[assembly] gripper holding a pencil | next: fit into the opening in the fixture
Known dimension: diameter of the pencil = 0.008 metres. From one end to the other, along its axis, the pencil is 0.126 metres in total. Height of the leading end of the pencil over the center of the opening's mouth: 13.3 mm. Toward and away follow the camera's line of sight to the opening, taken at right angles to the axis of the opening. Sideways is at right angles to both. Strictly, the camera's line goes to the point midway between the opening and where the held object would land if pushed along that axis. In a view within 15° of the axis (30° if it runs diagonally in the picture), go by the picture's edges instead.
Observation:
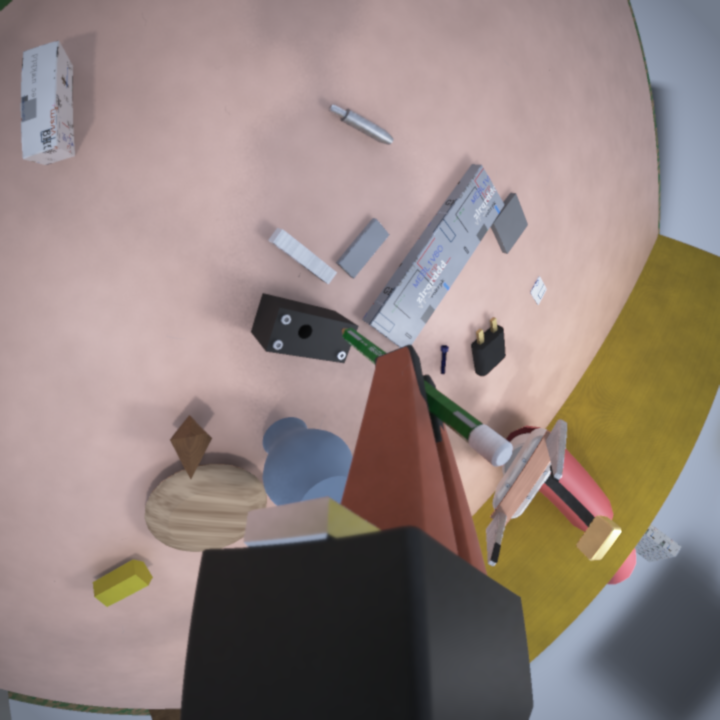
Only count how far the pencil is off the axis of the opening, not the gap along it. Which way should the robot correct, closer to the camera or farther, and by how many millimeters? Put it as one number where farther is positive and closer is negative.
-9.9 mm
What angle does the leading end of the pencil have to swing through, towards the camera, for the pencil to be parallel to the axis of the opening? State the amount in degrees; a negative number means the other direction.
11
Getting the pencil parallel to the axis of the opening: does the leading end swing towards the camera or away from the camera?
Towards
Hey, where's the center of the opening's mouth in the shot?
(305, 331)
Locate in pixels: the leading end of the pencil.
(342, 329)
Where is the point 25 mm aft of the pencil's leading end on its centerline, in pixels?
(359, 342)
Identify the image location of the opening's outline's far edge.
(310, 335)
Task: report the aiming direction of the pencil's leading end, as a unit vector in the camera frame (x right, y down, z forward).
[-0.40, -0.35, 0.85]
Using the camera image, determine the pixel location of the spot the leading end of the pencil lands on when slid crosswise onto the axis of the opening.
(315, 340)
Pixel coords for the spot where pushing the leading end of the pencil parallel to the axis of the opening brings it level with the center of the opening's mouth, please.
(331, 321)
